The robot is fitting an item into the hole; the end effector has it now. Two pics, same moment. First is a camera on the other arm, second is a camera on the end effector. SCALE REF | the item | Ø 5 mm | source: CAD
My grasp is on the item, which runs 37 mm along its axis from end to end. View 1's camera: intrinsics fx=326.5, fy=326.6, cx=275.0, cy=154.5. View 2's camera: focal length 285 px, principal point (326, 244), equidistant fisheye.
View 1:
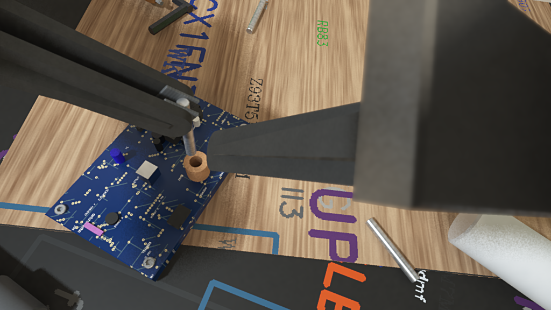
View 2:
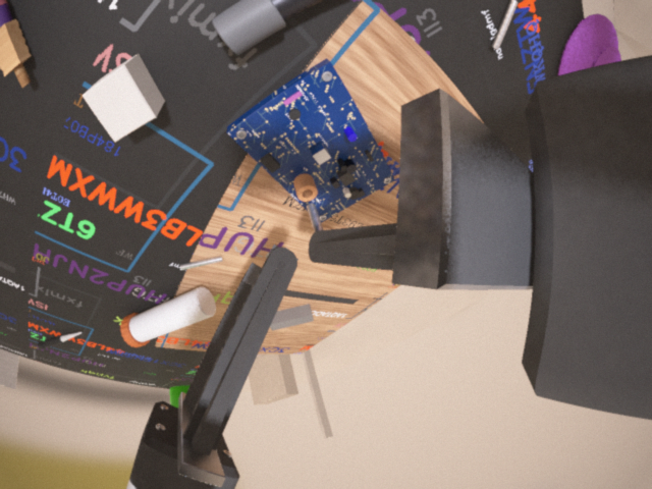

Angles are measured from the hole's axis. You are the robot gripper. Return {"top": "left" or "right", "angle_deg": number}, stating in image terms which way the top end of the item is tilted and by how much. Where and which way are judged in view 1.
{"top": "right", "angle_deg": 3}
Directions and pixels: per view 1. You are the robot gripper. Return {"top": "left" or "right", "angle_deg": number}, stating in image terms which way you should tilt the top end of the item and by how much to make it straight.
{"top": "left", "angle_deg": 3}
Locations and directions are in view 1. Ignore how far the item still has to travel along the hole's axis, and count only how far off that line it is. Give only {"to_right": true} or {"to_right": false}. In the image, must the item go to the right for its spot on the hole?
{"to_right": true}
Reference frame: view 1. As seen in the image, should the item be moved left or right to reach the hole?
Right
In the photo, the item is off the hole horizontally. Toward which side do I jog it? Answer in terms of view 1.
The right side
